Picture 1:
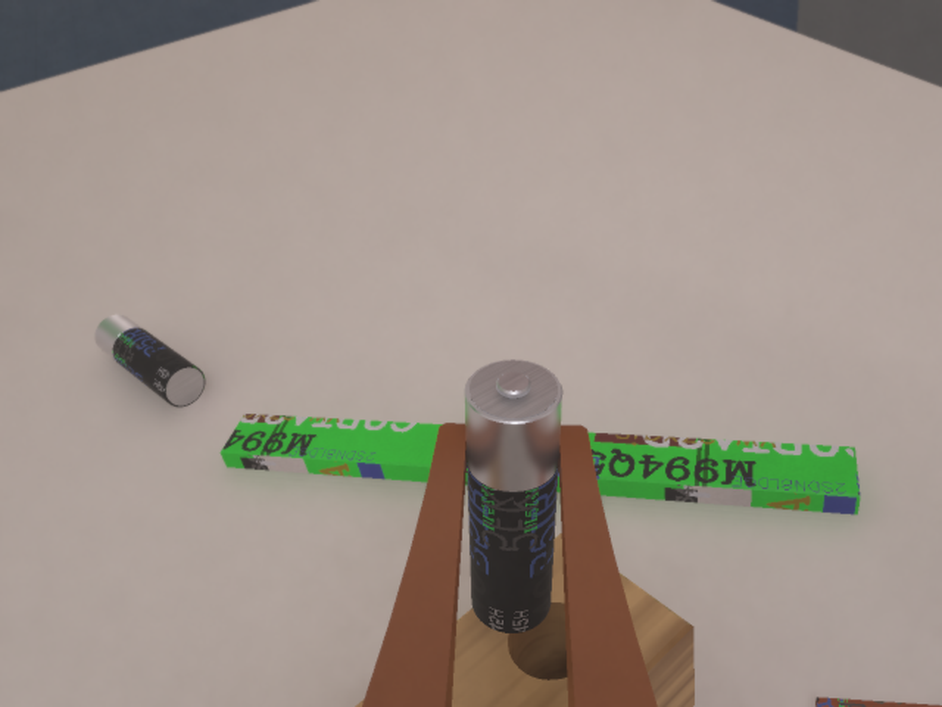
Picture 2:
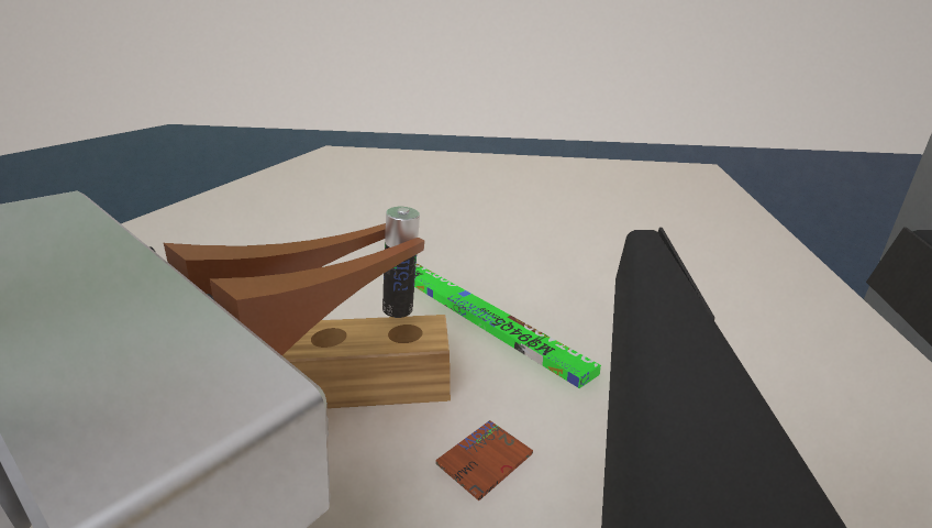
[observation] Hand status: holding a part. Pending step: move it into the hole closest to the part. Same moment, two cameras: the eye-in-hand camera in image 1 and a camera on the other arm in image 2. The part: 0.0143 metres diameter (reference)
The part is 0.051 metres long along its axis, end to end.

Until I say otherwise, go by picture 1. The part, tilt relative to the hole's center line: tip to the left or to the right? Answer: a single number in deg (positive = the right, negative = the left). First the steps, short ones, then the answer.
Tip at (511, 600)
50 mm back along its center line: (513, 388)
If it were straight, that would be at (464, 392)
The difference has a component of 48.7 px to the right
At about 6.89 px/mm, that's 48.7 / 6.89 = 7.1 mm
Its back end leans asin(7.1 / 50) = 8° that way, so its tip points to the left
=> -8
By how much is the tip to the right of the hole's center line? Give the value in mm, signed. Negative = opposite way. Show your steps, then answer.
Tip at (511, 600), hole at (551, 639)
Gap along the axis ≈ 10.1 mm
Pushed straight in, it lands at (518, 633)
Its miss has a component of 31.2 px to the left
Scale that way ≈ 5.39 px/mm
Offset = 31.2 / 5.39 = 5.8 mm
=> -5.8
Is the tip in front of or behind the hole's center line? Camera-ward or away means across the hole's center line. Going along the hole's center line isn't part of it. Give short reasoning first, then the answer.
Picture 1: tip at (511, 600), hole at (551, 639)
Picture 2: tip at (397, 309), hole at (405, 333)
Let g be the gap along the axis, d the offset away from picture 1's camera, and s the offset to the right in picture 1
s ≈ -5.8 mm
In picture 1 it looks 7.8 mm out along the axis: 0.56 g + 0.83 d + 0.03 s = 7.8
In picture 2 it looks 11.6 mm out along the axis: 0.84 g + 0.43 d - 0.33 s = 11.6
Solving: g = 10.1 mm, d = 2.8 mm
=> behind
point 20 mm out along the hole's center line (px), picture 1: (539, 571)
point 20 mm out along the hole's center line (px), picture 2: (402, 296)
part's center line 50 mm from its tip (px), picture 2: (403, 212)
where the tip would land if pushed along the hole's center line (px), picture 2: (398, 327)
